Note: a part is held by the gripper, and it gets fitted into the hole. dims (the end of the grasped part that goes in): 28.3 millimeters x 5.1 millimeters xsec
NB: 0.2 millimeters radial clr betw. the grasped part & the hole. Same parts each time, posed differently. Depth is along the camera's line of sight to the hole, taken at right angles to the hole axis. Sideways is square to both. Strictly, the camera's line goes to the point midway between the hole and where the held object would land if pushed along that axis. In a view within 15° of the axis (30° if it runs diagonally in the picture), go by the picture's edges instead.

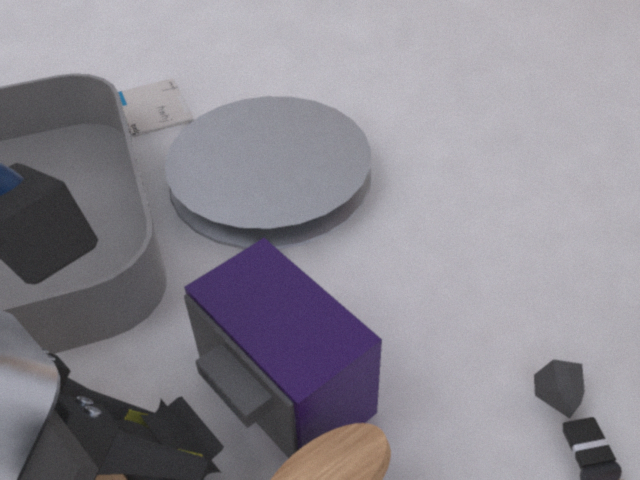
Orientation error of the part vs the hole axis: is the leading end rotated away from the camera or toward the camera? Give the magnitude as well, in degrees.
toward, 9.0 deg
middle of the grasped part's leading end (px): [203, 422]
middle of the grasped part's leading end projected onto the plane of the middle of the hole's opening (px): [222, 409]
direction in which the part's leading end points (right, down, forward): [0.74, -0.60, 0.30]
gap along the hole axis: 8.8 mm

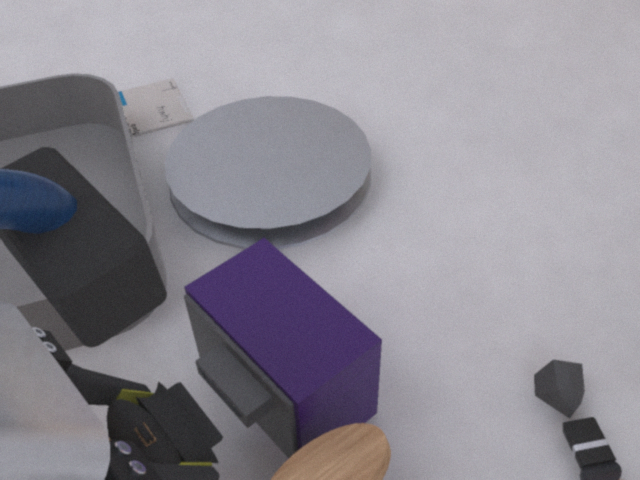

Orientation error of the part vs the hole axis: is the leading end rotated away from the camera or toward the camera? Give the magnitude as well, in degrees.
toward, 0.1 deg
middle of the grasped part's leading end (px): [202, 411]
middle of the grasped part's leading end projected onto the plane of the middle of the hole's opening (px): [220, 398]
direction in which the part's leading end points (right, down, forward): [0.75, -0.49, 0.44]
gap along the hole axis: 8.5 mm

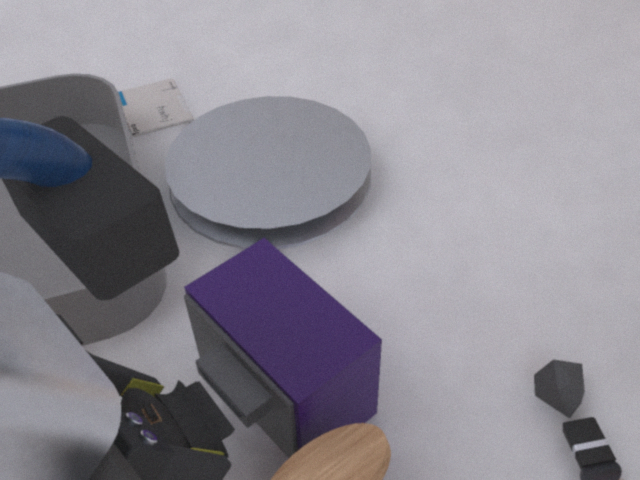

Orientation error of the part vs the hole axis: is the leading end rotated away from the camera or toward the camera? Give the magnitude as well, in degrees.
toward, 1.3 deg
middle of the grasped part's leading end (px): [217, 408]
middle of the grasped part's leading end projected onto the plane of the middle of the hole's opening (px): [228, 400]
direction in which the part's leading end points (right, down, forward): [0.82, -0.41, 0.41]
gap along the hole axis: 4.7 mm

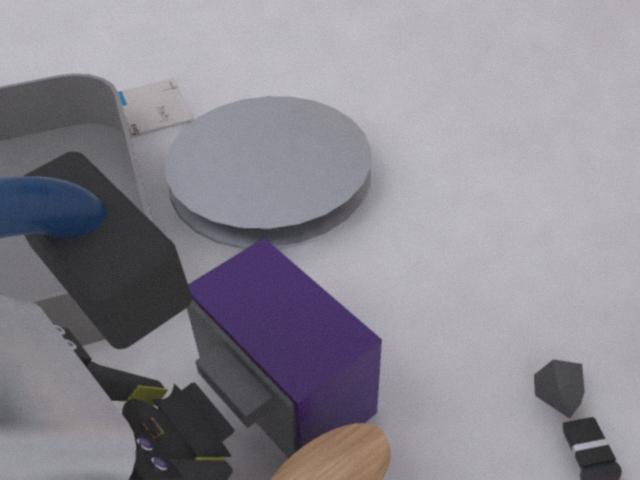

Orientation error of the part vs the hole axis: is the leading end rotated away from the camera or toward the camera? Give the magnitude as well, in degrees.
toward, 5.2 deg
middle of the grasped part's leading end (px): [215, 408]
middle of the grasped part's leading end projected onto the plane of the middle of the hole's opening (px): [222, 403]
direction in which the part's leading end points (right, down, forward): [0.76, -0.54, 0.36]
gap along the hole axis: 3.2 mm

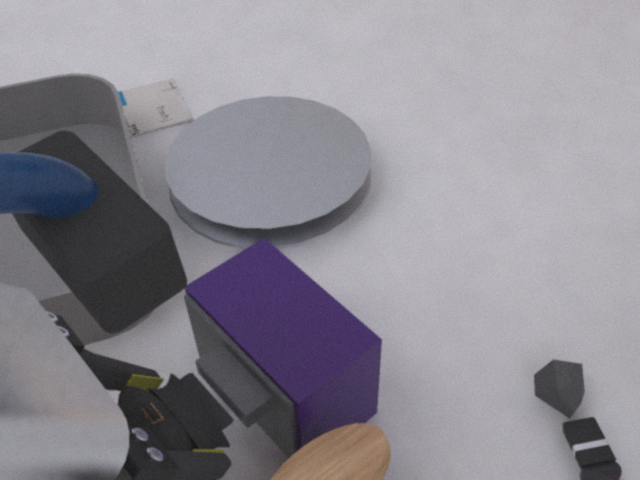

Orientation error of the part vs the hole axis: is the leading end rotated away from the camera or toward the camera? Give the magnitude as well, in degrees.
0.0 deg
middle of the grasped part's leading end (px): [213, 399]
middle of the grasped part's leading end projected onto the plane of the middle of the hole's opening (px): [220, 394]
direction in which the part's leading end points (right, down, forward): [0.75, -0.49, 0.44]
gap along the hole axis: 3.2 mm

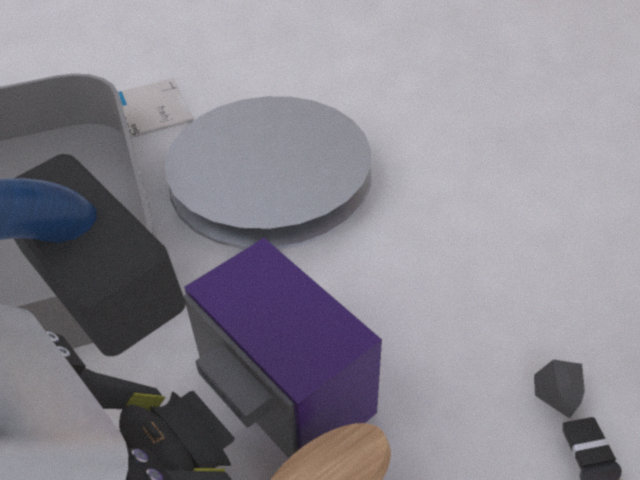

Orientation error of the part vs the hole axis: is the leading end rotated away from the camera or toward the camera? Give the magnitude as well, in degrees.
toward, 0.1 deg
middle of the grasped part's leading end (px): [214, 417]
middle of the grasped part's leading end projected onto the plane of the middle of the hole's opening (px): [227, 407]
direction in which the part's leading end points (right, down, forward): [0.76, -0.49, 0.44]
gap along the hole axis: 6.0 mm

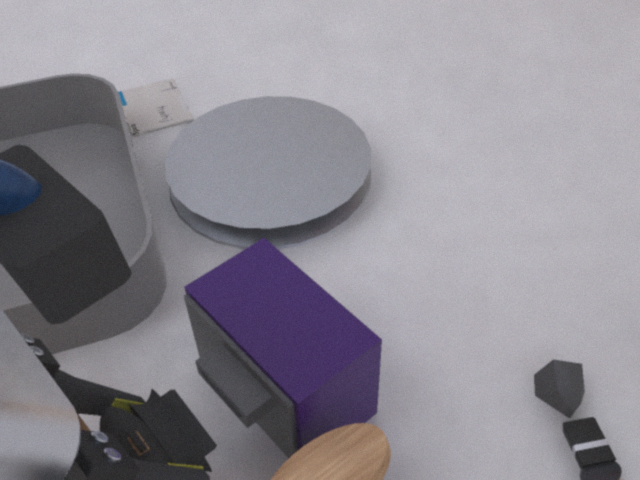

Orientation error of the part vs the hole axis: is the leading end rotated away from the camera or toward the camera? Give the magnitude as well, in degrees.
0.0 deg
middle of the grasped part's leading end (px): [195, 418]
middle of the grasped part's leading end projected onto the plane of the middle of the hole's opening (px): [222, 399]
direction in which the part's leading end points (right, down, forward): [0.75, -0.49, 0.44]
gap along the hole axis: 12.0 mm
